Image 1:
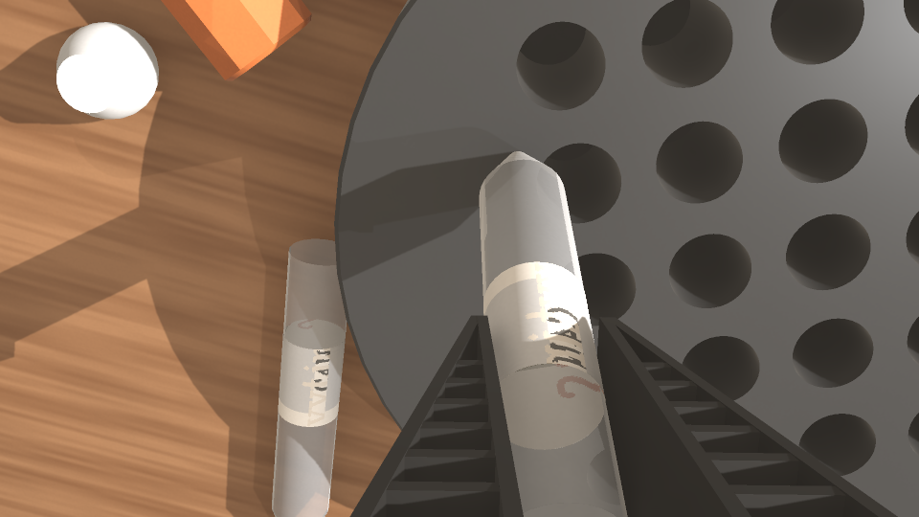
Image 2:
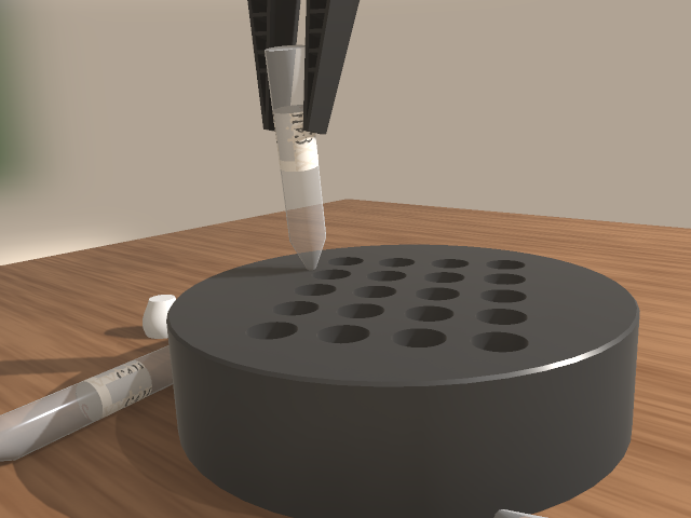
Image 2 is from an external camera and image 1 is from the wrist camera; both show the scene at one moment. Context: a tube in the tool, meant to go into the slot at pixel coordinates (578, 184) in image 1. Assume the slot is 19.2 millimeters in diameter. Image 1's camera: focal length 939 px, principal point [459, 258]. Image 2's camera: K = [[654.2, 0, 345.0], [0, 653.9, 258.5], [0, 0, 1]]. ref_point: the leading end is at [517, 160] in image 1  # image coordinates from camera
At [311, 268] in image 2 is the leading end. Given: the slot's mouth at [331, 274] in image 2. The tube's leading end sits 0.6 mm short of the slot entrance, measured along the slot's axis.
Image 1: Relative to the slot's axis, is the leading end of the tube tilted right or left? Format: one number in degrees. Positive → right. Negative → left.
0
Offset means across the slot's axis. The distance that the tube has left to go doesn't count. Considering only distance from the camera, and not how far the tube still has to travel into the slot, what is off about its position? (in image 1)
It is too close to the camera
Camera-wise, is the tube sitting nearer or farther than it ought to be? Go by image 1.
nearer
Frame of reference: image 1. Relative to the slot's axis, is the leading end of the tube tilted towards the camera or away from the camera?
towards
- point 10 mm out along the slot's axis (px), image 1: [582, 199]
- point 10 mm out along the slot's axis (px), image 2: [330, 254]
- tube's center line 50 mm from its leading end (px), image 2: [300, 172]
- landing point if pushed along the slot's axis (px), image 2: [311, 269]
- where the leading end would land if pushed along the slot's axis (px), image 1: [517, 159]
